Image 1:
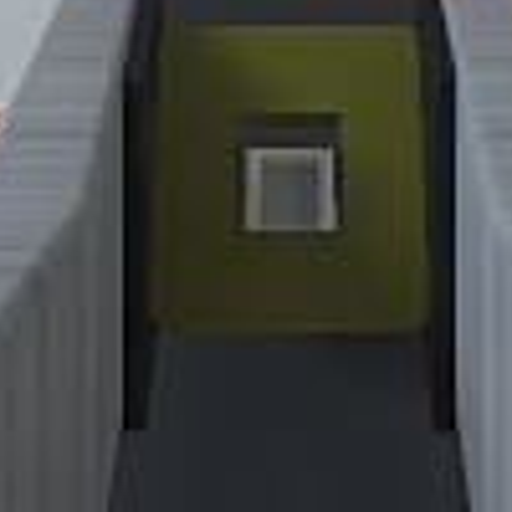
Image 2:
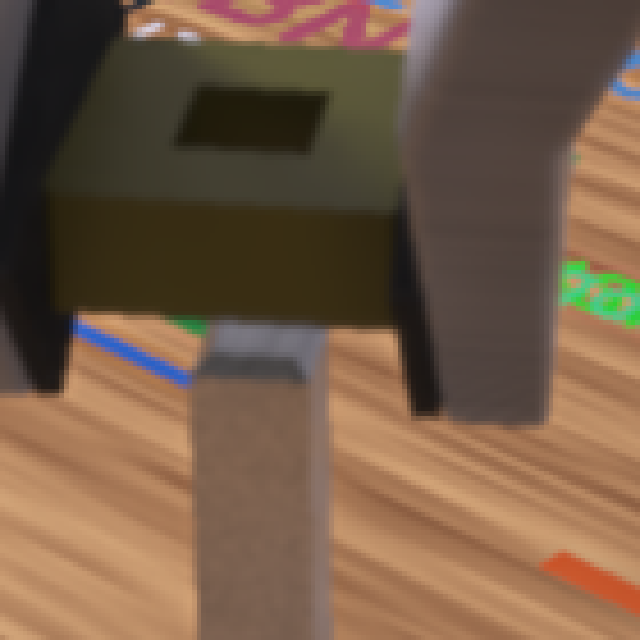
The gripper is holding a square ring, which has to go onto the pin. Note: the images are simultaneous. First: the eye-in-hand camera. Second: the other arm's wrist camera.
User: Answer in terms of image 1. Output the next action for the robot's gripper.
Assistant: It's lined up and straight, so push it straight on.
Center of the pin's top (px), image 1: [290, 193]
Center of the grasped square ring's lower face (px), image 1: [289, 184]
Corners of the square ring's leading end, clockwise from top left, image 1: [166, 47], [411, 47], [422, 333], [156, 333]
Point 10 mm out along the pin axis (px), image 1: [290, 172]
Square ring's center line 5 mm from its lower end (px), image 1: [289, 173]
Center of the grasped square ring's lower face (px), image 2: [255, 237]
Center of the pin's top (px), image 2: [259, 332]
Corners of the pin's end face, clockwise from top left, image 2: [225, 308], [307, 313], [294, 357], [210, 351]
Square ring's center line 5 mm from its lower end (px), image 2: [253, 149]
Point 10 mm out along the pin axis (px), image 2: [255, 158]
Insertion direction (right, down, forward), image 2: [-0.03, 0.91, 0.41]
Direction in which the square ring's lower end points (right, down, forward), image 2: [-0.03, 0.91, 0.41]
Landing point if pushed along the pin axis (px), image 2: [257, 333]
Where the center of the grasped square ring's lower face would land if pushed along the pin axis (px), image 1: [289, 195]
